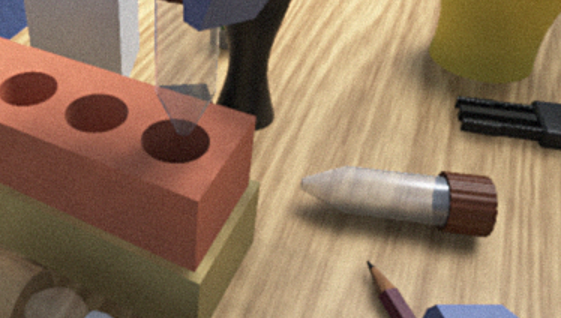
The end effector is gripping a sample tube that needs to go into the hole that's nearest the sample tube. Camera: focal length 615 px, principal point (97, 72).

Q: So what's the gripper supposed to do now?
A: Move the sample tube 2.6 mm to the left and 2.0 mm nearer to the camera. Then push it straight in.
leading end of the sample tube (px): (184, 131)
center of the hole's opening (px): (175, 140)
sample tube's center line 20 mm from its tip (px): (185, 75)
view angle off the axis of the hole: 50 deg
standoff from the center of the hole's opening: 2.0 mm
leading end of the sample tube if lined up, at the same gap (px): (175, 134)
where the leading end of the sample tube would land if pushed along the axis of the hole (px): (184, 136)
